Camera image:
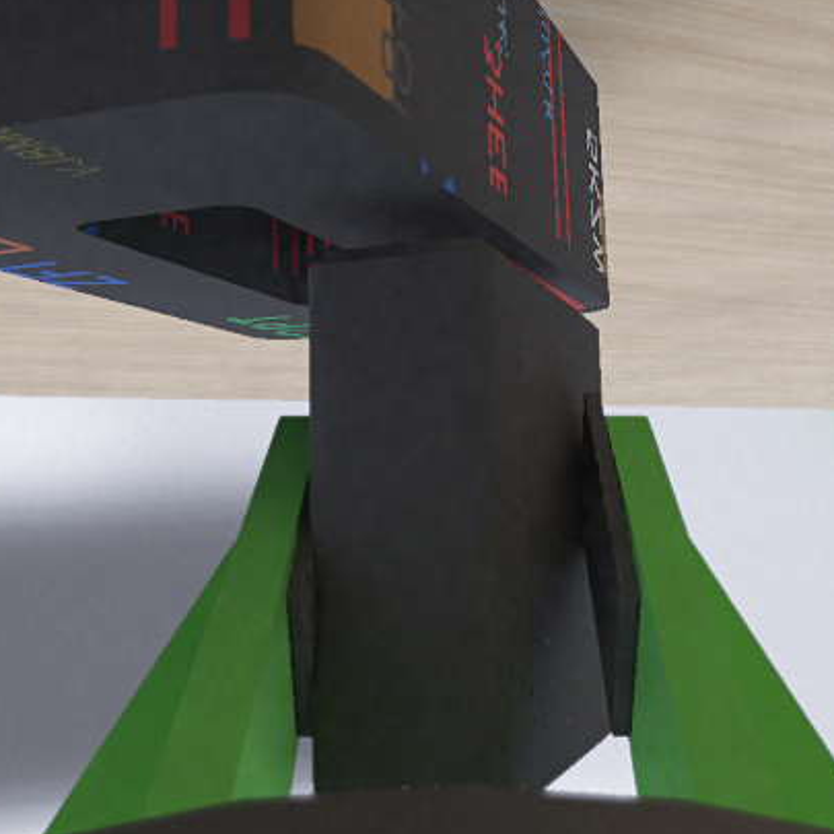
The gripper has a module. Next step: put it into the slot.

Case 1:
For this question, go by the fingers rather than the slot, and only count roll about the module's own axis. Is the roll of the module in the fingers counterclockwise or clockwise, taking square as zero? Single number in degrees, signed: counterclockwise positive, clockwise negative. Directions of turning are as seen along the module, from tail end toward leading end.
17
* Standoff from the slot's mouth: 4.2 mm
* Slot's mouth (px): (278, 264)
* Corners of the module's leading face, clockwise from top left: (321, 251), (476, 235), (587, 318), (471, 327)
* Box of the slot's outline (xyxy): [61, 202, 438, 307]
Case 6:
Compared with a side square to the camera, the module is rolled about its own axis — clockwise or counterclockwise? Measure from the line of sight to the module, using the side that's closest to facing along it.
Counterclockwise
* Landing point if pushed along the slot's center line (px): (472, 248)
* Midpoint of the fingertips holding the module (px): (463, 452)
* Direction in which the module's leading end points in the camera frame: [-0.03, -0.99, 0.17]
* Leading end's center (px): (473, 289)
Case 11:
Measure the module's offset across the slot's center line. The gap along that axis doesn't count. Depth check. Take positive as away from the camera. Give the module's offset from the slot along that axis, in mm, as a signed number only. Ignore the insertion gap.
-5.7
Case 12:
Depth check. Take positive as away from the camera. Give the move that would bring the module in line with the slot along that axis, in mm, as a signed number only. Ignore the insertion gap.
+5.7
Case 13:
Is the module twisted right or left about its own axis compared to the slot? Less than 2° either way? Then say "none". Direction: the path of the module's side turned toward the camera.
none
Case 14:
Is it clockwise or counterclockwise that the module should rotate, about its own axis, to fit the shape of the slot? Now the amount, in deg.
1° counterclockwise
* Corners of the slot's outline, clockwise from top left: (61, 225), (243, 202), (438, 293), (302, 307)
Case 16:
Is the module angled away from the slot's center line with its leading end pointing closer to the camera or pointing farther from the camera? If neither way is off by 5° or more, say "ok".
ok
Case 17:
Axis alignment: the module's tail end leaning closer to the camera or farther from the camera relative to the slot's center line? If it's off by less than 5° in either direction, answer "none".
none
